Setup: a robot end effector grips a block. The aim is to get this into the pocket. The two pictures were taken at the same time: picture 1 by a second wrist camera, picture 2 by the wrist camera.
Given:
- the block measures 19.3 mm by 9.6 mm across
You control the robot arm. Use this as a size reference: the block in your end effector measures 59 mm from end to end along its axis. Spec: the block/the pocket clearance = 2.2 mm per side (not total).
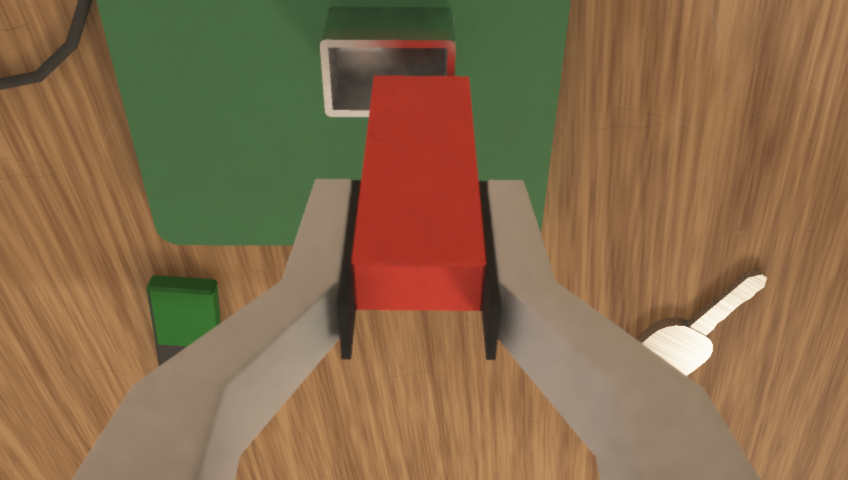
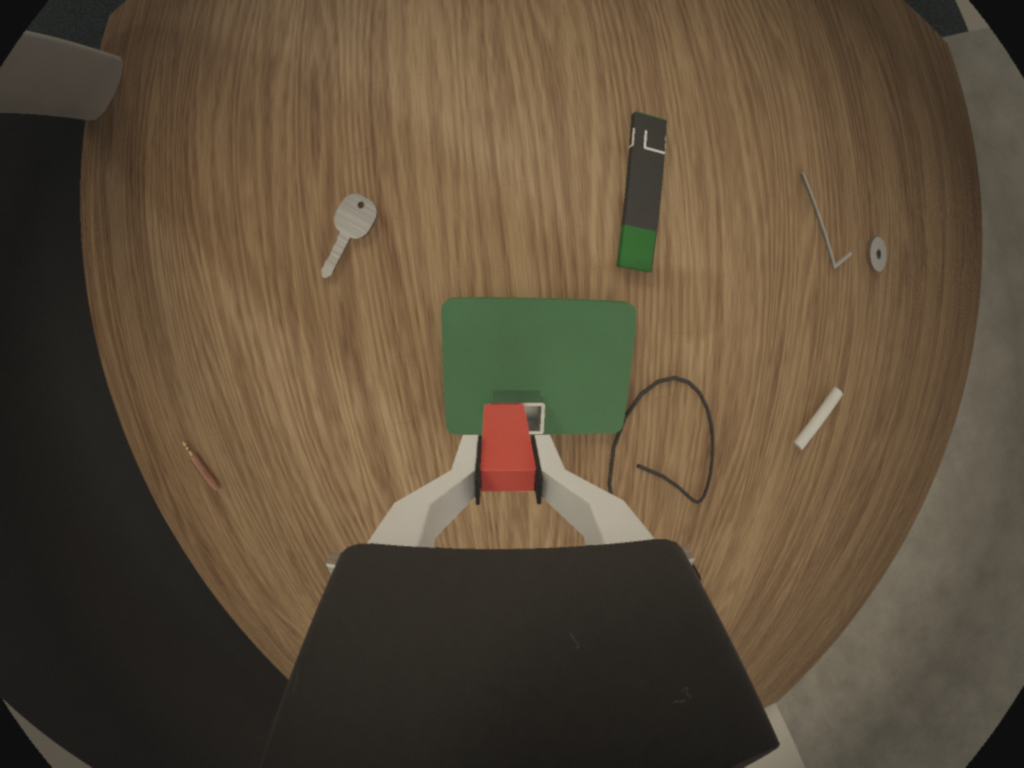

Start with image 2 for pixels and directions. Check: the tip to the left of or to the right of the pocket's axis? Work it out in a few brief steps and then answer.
Tip at [504, 412], pocket at [517, 419]
Gap along the axis ≈ 0.2 mm
Pushed straight in, it lands at [504, 412]
Its miss has a component of 12.8 px to the left
Scale that way ≈ 2.01 px/mm
Offset = 12.8 / 2.01 = 6.4 mm
Answer: Left
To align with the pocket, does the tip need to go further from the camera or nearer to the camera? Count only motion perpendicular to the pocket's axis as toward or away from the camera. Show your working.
Image 2: tip at [504, 412], pocket at [517, 419]
Image 1: tip at [421, 96], pocket at [388, 79]
Let g be the gap along the axis, d the offset away from image 2's camera, and s the offset to the right in image 2
s ≈ -6.4 mm
In image 2 it looks -3.8 mm out along the axis: 0.43 g + 0.9 d + 0.04 s = -3.8
In image 1 it looks 2.7 mm out along the axis: 0.45 g - 0.88 d + 0.16 s = 2.7
Solving: g = 0.3 mm, d = -4.1 mm
Answer: Further
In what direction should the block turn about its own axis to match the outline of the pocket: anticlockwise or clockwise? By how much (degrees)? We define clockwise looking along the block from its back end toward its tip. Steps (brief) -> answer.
Across its tip, its midline runs from [485, 412] to [522, 412]
Matched to the pocket, that would run from [485, 412] to [522, 412]
So it's rolled about 0°
Answer: 0 degrees
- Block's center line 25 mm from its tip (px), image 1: [420, 161]
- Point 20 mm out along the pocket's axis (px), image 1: [384, 129]
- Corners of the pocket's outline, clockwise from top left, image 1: [328, 47], [447, 48], [445, 110], [332, 110]
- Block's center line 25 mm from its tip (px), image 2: [505, 436]
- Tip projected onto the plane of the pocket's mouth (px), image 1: [421, 95]
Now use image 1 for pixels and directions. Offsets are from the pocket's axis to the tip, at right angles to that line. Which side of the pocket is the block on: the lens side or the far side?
the far side
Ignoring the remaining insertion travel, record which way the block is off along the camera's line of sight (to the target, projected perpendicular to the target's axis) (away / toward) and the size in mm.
Away, 3.2 mm
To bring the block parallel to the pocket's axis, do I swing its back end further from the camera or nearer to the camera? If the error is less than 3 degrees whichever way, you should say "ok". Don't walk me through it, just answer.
ok
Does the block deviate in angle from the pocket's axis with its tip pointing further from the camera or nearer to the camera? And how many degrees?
0 degrees
